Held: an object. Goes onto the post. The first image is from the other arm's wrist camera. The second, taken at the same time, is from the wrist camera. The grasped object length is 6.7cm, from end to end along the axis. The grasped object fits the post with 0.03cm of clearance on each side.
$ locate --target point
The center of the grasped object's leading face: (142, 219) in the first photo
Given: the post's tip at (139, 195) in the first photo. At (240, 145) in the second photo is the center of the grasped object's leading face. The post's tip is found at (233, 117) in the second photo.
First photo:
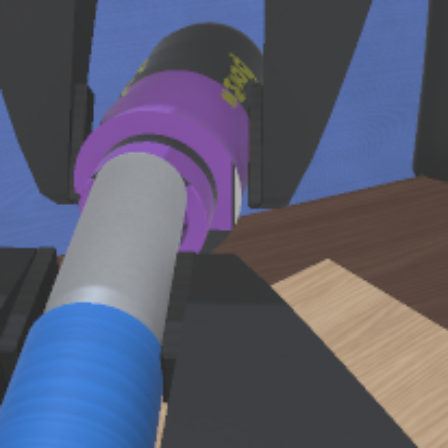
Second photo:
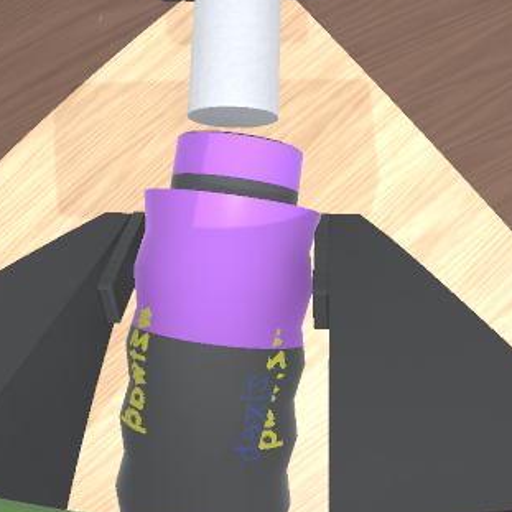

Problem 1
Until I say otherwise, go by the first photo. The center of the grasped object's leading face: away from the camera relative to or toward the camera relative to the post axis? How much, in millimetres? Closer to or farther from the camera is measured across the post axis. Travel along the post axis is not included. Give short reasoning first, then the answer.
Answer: The first photo: leading end at (142, 219), post at (139, 195)
The second photo: leading end at (240, 145), post at (233, 117)
Let g be the gap along the axis, d the offset away from the first photo's camera, and s the offset to the right in the first photo
s ≈ 1.4 mm
In the first photo it looks -3.8 mm out along the axis: 0.48 g - 0.88 d + 0.01 s = -3.8
In the second photo it looks 4.8 mm out along the axis: 0.97 g + 0.21 d + 0.1 s = 4.8
Solving: g = 3.5 mm, d = 6.2 mm
So: Away, 6.2 mm

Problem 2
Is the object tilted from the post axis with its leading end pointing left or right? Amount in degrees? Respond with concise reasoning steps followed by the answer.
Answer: Leading end at (142, 219)
50 mm back along its center line: (197, 106)
If it were straight, that would be at (171, 107)
The difference has a component of 24.0 px right
At about 4.54 px/mm, that's 24.0 / 4.54 = 5.3 mm
Its tail end leans asin(5.3 / 50) = 6° that way, so its leading end points left
So: Left, 6°

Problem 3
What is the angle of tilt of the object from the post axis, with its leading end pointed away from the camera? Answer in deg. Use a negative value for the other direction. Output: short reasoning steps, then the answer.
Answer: Leading end at (142, 219)
50 mm back along its center line: (197, 106)
If it were straight, that would be at (171, 107)
The difference has a component of 9.4 px toward the camera
At about 4.22 px/mm, that's 9.4 / 4.22 = 2.2 mm
Its tail end leans asin(2.2 / 50) = 3° that way, so its leading end points away from the camera
So: 3

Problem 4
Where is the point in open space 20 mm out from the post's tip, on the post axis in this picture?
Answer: (154, 143)

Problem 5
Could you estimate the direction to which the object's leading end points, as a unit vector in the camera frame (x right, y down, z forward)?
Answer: [-0.09, 0.43, -0.90]

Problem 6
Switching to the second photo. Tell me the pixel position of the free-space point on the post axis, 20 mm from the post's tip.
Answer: (230, 240)

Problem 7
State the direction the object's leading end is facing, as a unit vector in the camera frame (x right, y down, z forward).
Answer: [0.11, -0.98, 0.20]

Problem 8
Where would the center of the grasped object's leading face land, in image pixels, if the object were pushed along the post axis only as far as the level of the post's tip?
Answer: (241, 126)

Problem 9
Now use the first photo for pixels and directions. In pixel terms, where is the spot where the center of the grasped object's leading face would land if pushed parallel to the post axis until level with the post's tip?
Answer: (139, 230)

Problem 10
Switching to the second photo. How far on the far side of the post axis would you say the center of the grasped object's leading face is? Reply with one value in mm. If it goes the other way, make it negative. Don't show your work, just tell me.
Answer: 6.3

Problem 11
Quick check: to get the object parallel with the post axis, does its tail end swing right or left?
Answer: Right
